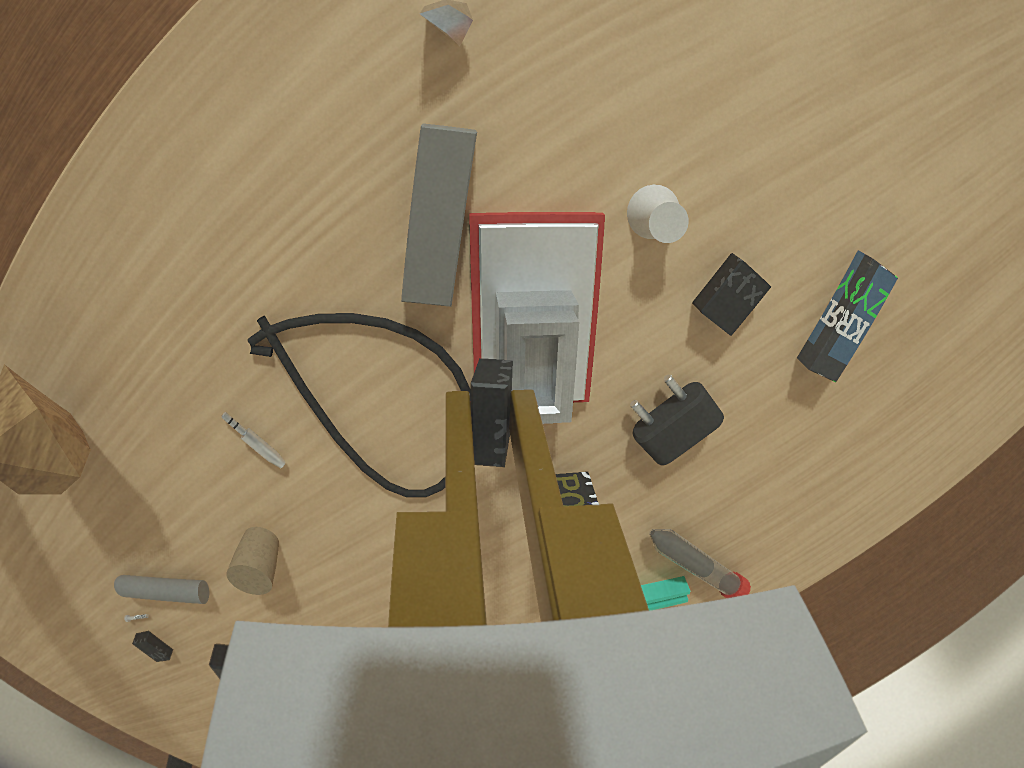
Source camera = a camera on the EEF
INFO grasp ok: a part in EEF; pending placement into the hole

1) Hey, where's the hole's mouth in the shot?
(541, 376)
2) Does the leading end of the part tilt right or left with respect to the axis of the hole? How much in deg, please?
8 degrees right
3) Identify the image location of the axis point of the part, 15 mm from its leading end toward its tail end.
(490, 418)
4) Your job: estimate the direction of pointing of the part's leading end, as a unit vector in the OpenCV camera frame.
[0.09, -0.42, 0.90]
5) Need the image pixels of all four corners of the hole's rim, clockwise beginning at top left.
(526, 341), (559, 339), (555, 408), (524, 410)
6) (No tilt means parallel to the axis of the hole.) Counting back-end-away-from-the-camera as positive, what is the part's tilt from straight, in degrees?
-10 degrees
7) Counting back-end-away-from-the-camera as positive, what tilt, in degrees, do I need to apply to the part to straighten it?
10 degrees
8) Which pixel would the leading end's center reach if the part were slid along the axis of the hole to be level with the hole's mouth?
(492, 376)
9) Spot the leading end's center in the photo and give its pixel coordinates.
(495, 397)
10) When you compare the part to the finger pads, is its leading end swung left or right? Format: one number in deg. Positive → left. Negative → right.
-10
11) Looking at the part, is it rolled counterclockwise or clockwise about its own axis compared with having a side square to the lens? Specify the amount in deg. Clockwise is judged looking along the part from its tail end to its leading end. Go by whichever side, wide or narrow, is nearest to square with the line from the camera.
11 degrees counterclockwise
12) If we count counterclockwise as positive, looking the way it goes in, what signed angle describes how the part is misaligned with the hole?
-2°
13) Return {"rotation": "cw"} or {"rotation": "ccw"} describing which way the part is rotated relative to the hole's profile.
{"rotation": "cw"}
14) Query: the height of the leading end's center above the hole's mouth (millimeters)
13.9
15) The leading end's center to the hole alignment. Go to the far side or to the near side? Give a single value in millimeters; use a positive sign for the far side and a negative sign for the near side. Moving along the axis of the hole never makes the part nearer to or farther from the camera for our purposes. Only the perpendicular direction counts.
4.3
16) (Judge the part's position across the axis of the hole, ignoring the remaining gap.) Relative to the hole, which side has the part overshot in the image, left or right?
Left
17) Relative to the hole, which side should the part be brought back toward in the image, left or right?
Right
